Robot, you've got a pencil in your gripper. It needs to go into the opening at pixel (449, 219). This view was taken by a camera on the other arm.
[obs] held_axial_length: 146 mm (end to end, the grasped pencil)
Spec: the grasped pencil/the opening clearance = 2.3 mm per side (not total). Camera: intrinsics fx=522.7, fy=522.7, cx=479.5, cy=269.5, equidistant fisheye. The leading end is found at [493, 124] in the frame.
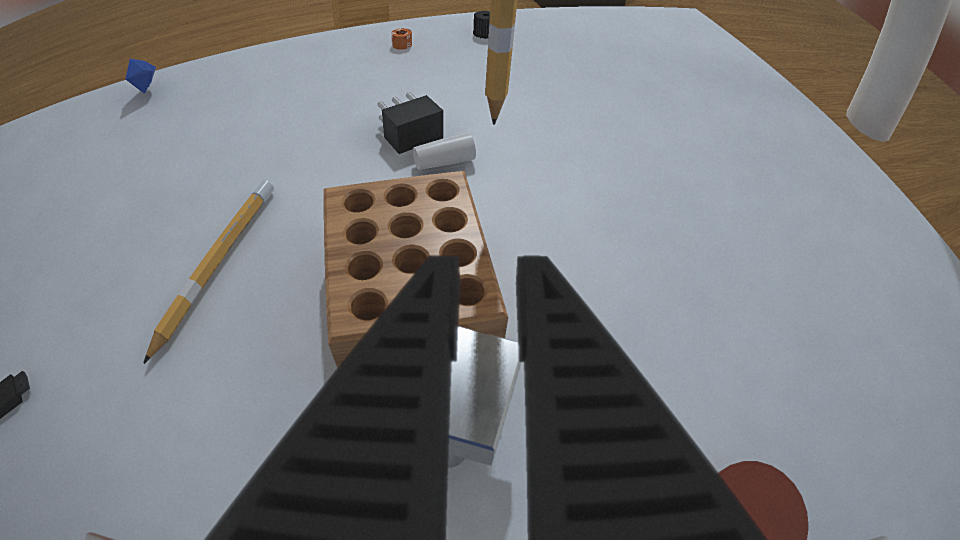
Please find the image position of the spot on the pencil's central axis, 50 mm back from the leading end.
[501, 36]
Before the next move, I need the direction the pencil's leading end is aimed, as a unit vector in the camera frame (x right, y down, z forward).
[-0.04, 0.54, 0.84]
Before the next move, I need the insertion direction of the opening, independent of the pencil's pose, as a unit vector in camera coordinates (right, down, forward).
[-0.05, 0.63, 0.77]
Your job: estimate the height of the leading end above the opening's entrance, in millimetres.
40.4 mm
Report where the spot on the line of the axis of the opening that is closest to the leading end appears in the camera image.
[450, 155]
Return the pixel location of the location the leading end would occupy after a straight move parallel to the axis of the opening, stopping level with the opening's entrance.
[489, 185]
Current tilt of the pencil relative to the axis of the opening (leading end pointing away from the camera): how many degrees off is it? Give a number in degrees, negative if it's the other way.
6
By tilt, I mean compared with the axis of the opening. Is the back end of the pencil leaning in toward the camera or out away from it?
toward
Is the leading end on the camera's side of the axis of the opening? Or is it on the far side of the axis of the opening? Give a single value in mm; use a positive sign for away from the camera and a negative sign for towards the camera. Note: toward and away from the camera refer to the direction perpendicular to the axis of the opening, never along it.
26.4
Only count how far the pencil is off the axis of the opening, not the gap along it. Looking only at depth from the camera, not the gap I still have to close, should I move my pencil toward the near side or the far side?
Toward the near side.
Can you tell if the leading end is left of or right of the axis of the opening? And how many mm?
right, 19.5 mm
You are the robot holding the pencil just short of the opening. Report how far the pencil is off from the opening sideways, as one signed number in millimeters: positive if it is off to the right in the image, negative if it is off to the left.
+19.5 mm
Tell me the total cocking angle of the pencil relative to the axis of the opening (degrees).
6°
